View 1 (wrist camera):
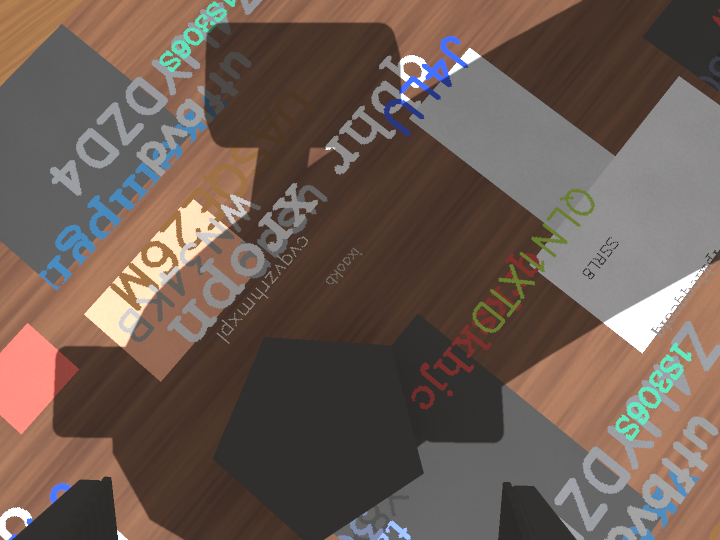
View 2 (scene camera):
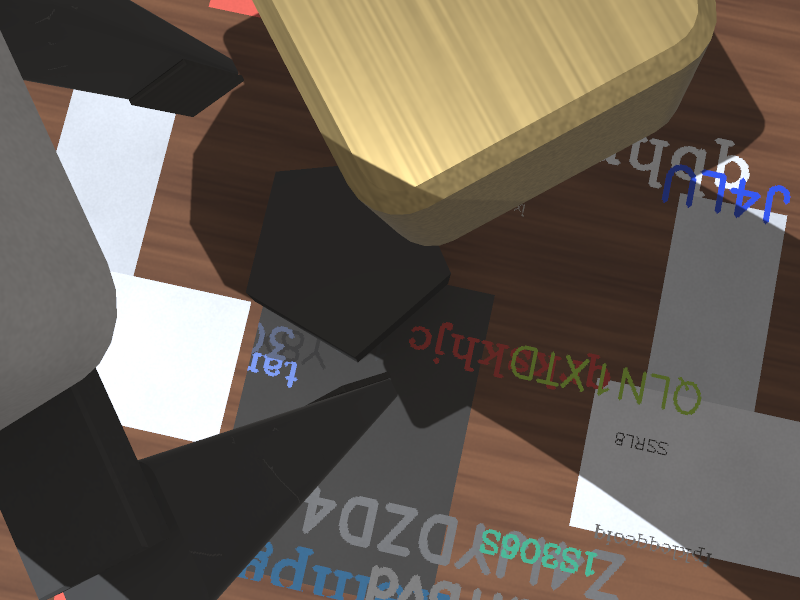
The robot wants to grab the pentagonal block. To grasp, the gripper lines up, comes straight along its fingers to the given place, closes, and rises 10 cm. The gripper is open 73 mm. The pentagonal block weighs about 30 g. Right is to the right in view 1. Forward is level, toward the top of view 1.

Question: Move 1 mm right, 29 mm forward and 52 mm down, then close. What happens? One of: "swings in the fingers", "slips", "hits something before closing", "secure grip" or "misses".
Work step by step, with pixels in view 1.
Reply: Open fingertips: [199, 364] and [459, 367]
Their height above the table: 6 mm
Way in: clear.
The fingers overlap it by 15 mm from their tips.
Width at the pads: 45 mm
Once gripped, the pads press on it about 20° from head-on.
Weight: about 30 g
Center of mass: [322, 428]
The pads can hold that.
Answer: secure grip
